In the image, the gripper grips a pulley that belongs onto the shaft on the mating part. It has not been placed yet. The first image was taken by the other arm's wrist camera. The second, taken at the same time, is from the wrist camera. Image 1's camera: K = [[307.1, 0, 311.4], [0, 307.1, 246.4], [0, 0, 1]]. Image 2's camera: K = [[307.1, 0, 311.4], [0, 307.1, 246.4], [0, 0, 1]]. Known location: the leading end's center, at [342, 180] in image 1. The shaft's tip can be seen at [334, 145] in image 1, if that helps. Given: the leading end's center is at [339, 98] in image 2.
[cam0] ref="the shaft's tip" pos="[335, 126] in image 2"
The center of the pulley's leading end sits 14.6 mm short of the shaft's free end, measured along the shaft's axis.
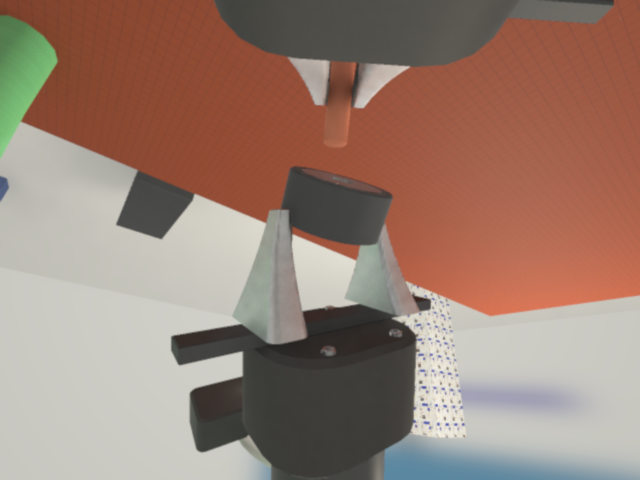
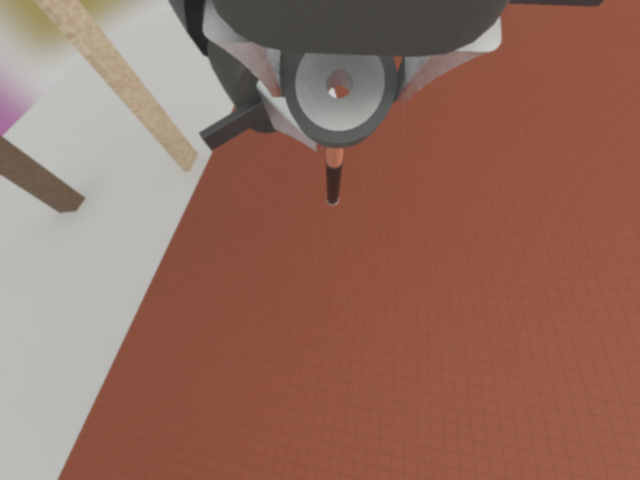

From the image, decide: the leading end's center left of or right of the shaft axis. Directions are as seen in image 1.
Right

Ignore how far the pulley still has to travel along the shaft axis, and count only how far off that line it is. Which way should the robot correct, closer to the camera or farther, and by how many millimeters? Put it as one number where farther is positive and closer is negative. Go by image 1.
+3.8 mm

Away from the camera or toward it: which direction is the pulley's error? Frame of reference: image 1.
Toward the camera.

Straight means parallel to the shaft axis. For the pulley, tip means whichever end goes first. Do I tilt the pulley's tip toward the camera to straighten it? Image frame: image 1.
No.

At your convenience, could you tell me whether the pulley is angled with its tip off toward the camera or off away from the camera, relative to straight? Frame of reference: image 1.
Toward

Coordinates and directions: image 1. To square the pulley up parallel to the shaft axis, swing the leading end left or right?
Left
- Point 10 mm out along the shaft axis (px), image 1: [332, 169]
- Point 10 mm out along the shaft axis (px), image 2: [335, 115]
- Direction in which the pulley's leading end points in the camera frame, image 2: [0.07, -0.19, 0.98]
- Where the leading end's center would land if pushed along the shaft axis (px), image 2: [338, 115]
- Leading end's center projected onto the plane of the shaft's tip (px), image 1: [345, 143]

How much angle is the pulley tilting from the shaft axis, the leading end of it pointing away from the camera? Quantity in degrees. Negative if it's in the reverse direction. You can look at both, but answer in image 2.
17

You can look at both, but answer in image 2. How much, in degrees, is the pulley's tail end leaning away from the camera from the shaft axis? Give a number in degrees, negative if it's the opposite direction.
-17
